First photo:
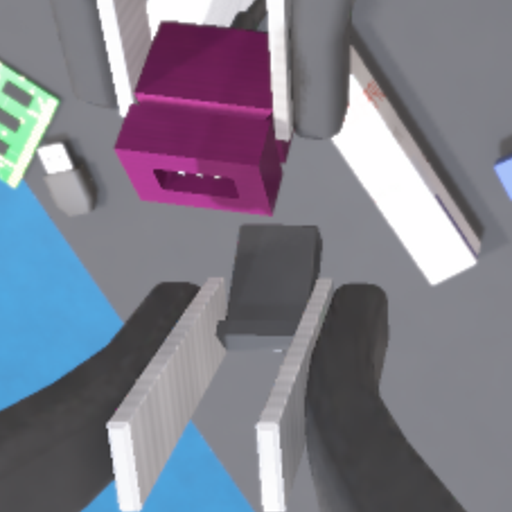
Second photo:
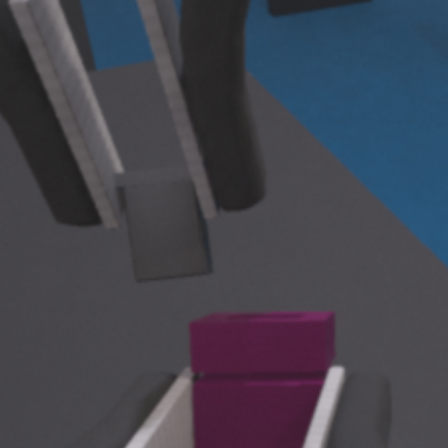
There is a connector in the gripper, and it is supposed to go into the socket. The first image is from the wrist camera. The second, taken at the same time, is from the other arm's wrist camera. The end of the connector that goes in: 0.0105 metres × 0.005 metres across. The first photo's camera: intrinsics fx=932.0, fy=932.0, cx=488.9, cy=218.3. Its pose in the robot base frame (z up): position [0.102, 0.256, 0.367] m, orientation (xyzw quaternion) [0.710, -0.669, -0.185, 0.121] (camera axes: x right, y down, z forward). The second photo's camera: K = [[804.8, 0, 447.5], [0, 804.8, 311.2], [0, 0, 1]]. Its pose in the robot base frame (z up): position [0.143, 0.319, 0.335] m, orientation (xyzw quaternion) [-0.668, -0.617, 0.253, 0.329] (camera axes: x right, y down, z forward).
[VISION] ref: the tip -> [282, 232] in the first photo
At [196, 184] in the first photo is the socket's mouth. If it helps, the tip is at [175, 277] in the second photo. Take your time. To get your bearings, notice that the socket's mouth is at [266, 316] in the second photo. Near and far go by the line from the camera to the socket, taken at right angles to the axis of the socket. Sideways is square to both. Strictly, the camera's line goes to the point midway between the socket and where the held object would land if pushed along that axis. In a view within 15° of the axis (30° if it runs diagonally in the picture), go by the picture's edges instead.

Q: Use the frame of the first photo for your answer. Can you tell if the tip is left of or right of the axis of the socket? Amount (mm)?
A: right, 12.6 mm
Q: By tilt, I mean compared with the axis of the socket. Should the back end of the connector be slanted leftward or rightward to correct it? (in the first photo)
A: It should be slanted leftward.
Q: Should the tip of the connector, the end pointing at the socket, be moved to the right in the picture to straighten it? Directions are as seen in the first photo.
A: Yes
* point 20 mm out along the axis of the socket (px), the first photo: [157, 316]
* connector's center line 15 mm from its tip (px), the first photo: [268, 336]
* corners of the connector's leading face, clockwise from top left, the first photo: [239, 223], [318, 224], [323, 241], [247, 240]
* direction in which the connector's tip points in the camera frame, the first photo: [0.01, -0.88, 0.48]
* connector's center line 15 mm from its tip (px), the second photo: [161, 177]
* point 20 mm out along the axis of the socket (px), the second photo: [261, 183]
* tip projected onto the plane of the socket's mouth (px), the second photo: [177, 317]
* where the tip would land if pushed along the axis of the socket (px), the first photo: [291, 194]
